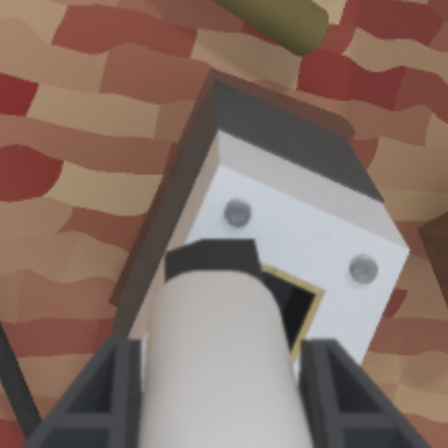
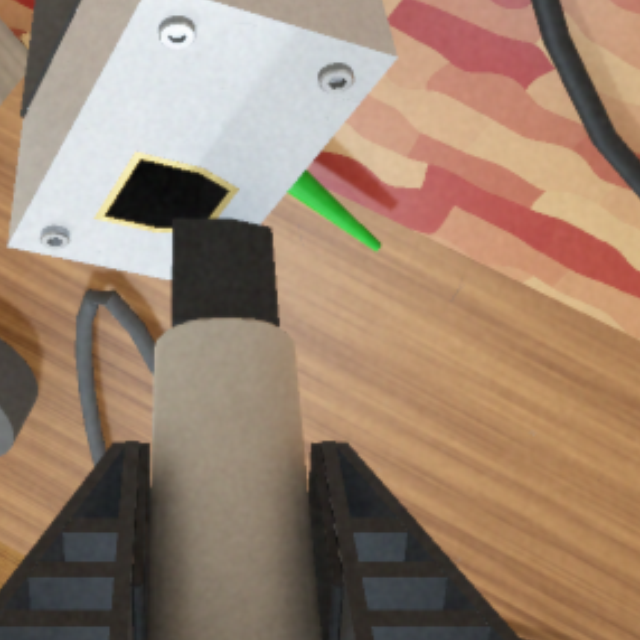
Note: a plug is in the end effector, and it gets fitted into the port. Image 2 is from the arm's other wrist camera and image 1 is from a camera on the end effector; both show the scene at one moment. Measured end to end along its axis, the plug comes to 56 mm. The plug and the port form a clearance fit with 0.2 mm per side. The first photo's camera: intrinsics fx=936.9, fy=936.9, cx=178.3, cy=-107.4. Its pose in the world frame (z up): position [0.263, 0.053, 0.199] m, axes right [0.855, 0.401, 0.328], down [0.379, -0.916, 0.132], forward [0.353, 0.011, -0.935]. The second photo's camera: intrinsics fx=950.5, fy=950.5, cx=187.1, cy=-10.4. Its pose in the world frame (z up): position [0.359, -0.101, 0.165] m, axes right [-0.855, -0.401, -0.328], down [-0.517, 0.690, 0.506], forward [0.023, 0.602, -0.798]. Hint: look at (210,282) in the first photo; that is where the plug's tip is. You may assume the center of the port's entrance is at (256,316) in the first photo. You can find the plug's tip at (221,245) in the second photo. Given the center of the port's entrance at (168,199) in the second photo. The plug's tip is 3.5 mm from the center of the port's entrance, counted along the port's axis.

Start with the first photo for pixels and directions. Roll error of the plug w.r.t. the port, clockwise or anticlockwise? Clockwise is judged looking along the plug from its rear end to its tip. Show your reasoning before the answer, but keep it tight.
Across its tip, its midline runs from (165,282) to (255,282)
Matched to the port, that would run from (168,264) to (251,301)
So it's rolled about 24° anticlockwise
So: anticlockwise
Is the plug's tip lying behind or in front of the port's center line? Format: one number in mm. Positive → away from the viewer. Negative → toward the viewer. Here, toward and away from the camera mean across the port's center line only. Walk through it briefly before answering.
The first photo: tip at (210,282), port at (256,316)
The second photo: tip at (221,245), port at (168,199)
Let g be the gap along the axis, d the offset away from the first photo's camera, and s the offset to the right in the first photo
s ≈ -6.8 mm
In the first photo it looks -5.3 mm out along the axis: 0.39 g + 0.92 d + 0.05 s = -5.3
In the second photo it looks 6.6 mm out along the axis: 0.81 g - 0.58 d + 0.04 s = 6.6
Solving: g = 3.5 mm, d = -6.9 mm
So: -6.9
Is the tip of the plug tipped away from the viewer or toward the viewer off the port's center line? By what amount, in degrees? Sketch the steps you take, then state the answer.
Tip at (210,282)
30 mm back along its center line: (218,383)
If it were straight, that would be at (210,380)
The difference has a component of 3.9 px away from the viewer
At about 8.47 px/mm, that's 3.9 / 8.47 = 0.5 mm
Its rear end leans asin(0.5 / 30) = 1° that way, so its tip points toward the viewer
So: toward, 1°
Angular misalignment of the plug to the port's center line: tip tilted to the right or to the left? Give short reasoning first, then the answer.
Tip at (210,282)
30 mm back along its center line: (218,383)
If it were straight, that would be at (210,380)
The difference has a component of 8.0 px to the right
At about 8.35 px/mm, that's 8.0 / 8.35 = 1.0 mm
Its rear end leans asin(1.0 / 30) = 2° that way, so its tip points to the left
So: left
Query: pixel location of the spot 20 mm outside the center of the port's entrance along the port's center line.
(264,379)
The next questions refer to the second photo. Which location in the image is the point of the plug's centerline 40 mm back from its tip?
(231,562)
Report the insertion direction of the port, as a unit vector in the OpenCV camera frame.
[-0.03, -0.67, 0.74]
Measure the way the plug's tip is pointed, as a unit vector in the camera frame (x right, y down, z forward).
[0.00, -0.66, 0.75]
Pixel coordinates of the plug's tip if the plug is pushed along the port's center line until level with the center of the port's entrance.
(219,224)
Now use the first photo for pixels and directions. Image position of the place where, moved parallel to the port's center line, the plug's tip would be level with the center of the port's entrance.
(210,274)
